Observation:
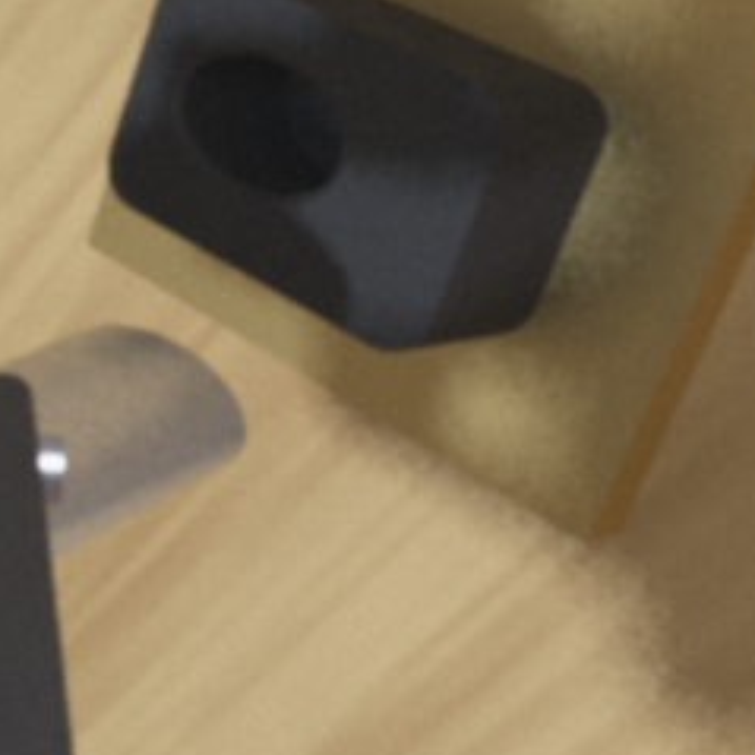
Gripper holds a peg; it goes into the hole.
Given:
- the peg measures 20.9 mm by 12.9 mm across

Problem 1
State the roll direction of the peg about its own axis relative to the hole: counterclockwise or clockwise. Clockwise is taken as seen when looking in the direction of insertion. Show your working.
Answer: Across its leading end, its midline runs from [149, 445] to [164, 343]
Matched to the hole, that would run from [144, 442] to [169, 345]
So it's rolled about 7° counterclockwise
=> Counterclockwise
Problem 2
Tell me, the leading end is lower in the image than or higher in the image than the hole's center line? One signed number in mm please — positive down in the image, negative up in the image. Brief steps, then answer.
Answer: Leading end at [157, 394], hole at [253, 124]
Gap along the axis ≈ 26.1 mm
Pushed straight in, it lands at [321, 367]
Its miss has a component of 247.9 px down in the image
Scale that way ≈ 9.82 px/mm
Offset = 247.9 / 9.82 = 25.2 mm
=> +25.2
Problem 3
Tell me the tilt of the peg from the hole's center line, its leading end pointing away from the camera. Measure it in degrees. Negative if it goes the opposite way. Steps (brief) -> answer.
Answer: Leading end at [157, 394]
10 mm back along its center line: [91, 426]
If it were straight, that would be at [85, 406]
The difference has a component of 3.7 px towards the camera
At about 8.53 px/mm, that's 3.7 / 8.53 = 0.4 mm
Its tail end leans asin(0.4 / 10) = 2° that way, so its leading end points away from the camera
=> +2
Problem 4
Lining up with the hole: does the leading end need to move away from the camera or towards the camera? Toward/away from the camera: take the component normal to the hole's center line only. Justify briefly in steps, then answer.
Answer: Leading end at [157, 394], hole at [253, 124]
Gap along the axis ≈ 26.1 mm
Pushed straight in, it lands at [321, 367]
Its miss has a component of 46.9 px towards the camera
Scale that way ≈ 8.16 px/mm
Offset = 46.9 / 8.16 = 5.7 mm
=> Away
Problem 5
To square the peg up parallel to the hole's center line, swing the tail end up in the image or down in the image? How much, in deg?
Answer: 10° up
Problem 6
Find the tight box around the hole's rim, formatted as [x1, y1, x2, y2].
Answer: [176, 54, 336, 196]
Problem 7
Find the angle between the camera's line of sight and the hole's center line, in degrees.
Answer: 36
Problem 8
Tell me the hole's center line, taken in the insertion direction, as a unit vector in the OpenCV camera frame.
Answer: [0.73, -0.08, 0.68]
